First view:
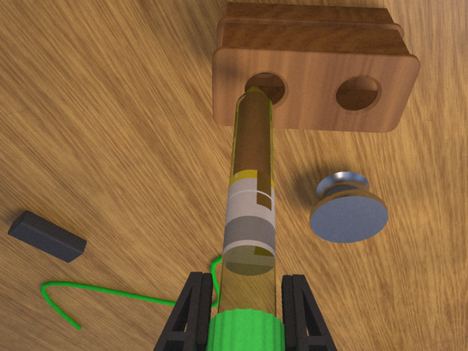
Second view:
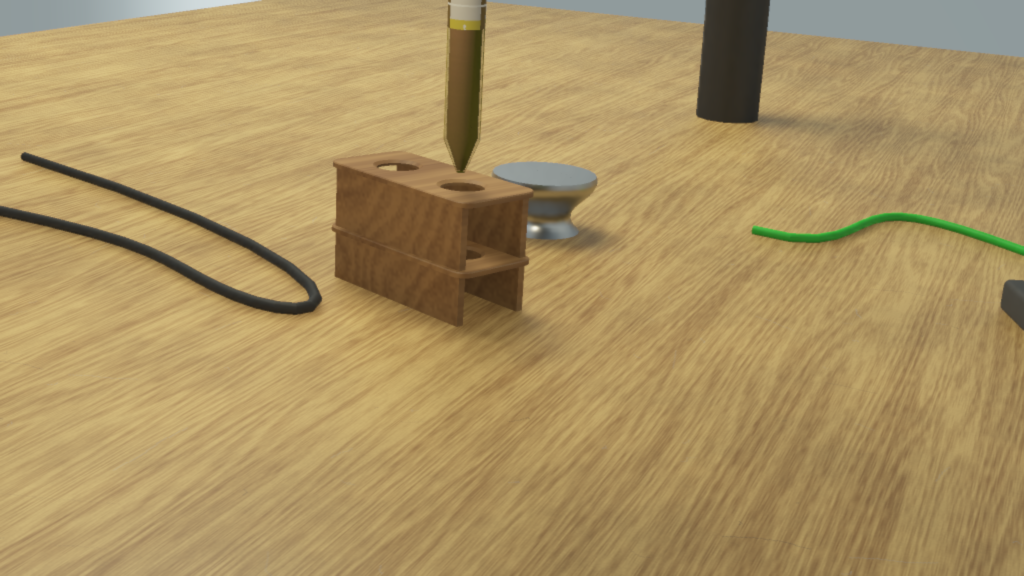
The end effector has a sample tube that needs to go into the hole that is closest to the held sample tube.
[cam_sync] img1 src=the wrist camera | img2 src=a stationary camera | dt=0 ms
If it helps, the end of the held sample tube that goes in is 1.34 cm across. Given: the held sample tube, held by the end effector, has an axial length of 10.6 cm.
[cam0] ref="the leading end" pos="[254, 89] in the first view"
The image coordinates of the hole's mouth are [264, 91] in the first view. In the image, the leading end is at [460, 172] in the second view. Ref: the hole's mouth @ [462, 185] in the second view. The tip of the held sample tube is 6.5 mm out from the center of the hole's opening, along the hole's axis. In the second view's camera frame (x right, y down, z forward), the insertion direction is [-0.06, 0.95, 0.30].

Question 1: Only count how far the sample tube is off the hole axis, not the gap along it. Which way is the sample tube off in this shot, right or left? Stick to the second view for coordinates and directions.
It's off to the left.
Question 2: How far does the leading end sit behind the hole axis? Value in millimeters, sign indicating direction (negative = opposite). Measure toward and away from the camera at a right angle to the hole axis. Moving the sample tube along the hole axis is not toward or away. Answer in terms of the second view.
-6.8
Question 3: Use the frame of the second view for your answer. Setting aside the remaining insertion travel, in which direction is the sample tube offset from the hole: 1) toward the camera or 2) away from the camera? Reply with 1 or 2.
1
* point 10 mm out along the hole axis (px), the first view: [265, 106]
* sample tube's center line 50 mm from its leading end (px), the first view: [251, 180]
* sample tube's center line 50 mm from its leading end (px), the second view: [466, 34]
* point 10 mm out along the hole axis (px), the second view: [463, 158]
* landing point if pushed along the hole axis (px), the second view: [459, 189]
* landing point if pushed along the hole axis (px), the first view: [254, 79]
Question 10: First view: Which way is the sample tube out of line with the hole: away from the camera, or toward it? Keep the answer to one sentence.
It is out of line toward the camera.
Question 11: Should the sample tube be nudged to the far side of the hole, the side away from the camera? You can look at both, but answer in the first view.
Yes
